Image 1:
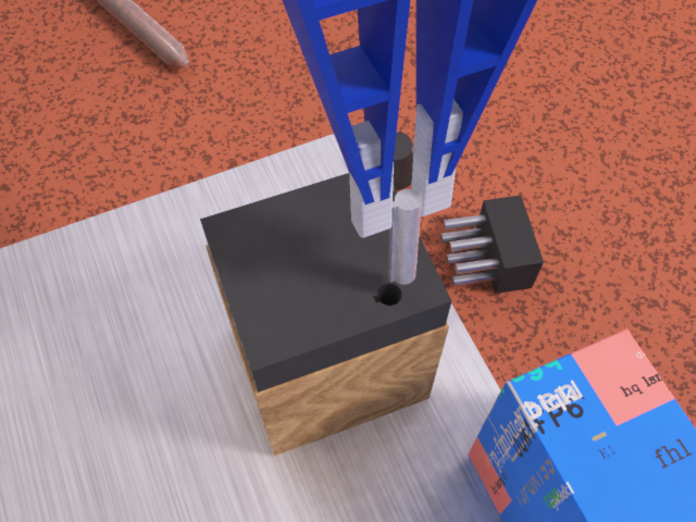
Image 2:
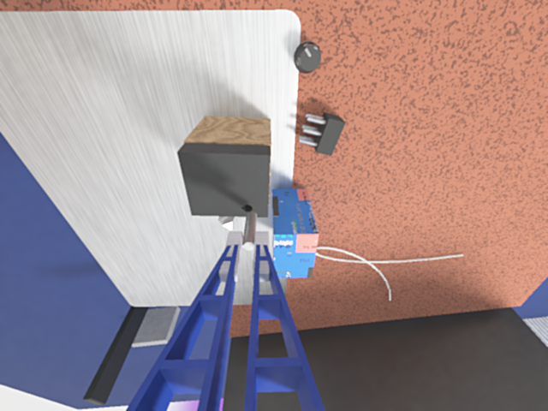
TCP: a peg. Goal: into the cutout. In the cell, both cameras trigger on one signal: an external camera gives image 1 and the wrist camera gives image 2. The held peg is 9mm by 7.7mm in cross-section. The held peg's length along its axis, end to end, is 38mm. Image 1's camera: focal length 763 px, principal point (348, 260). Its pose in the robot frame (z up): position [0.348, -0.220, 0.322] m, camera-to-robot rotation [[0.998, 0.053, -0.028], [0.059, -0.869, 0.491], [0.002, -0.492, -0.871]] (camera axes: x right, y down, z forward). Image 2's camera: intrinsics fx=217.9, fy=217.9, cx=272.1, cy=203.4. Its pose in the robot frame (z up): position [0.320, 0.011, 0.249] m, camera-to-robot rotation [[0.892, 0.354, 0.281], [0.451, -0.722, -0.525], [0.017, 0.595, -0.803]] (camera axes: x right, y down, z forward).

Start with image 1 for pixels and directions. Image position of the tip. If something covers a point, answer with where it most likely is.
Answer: (403, 274)
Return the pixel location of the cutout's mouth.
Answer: (389, 294)
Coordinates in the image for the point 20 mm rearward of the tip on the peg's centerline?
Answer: (406, 238)
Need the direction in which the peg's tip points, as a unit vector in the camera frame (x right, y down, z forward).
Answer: [0.03, 0.56, 0.83]
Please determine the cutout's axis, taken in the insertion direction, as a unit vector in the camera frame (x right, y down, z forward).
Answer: [0.00, 0.49, 0.87]
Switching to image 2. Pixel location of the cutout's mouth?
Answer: (247, 208)
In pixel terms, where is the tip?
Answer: (252, 215)
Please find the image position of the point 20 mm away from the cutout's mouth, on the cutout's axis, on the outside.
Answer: (245, 223)
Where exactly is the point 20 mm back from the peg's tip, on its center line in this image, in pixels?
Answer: (251, 229)
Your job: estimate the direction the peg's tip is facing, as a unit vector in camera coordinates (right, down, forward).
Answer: [-0.02, -0.52, 0.85]
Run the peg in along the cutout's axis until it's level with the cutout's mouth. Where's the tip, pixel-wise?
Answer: (253, 208)
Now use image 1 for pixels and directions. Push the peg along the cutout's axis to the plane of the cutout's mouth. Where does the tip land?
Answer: (401, 288)
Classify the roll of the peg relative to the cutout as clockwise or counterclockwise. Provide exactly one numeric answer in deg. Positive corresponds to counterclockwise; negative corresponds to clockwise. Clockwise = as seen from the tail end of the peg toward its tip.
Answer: 2
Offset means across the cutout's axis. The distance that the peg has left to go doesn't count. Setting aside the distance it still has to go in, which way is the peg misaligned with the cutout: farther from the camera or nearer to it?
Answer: Farther
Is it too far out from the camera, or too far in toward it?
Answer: Too far out from the camera, 2.8 mm.
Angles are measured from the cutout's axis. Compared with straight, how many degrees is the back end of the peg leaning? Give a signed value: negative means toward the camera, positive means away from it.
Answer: +5°
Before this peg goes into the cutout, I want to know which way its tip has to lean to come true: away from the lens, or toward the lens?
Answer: Away from the lens
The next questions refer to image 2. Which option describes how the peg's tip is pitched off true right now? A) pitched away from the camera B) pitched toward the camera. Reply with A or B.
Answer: A
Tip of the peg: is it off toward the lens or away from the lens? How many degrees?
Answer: Away from the lens, 5°
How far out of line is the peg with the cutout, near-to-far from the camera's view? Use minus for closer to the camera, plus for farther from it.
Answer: -1.0 mm
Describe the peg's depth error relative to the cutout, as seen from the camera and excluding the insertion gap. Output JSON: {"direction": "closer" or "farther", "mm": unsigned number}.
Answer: {"direction": "closer", "mm": 1.0}
